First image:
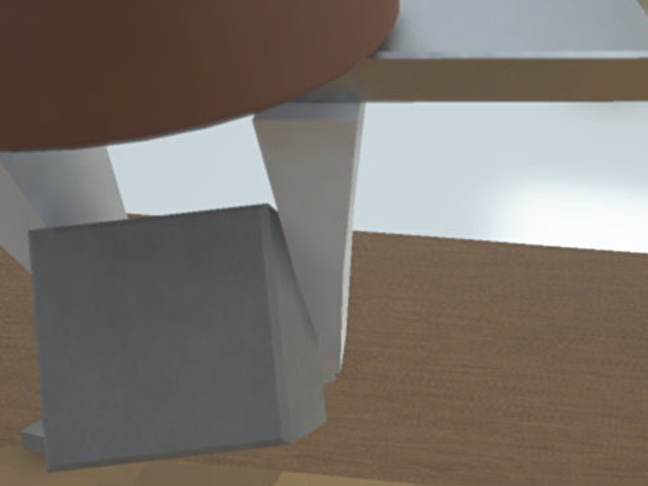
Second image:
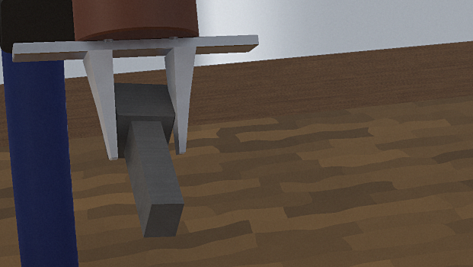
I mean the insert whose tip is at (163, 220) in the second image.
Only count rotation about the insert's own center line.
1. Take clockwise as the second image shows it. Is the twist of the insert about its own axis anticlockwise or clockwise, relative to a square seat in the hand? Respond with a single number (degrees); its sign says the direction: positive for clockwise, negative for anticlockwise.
6

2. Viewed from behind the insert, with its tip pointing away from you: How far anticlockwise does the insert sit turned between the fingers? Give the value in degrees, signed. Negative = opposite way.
6

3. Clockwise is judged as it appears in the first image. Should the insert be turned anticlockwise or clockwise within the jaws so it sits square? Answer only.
clockwise
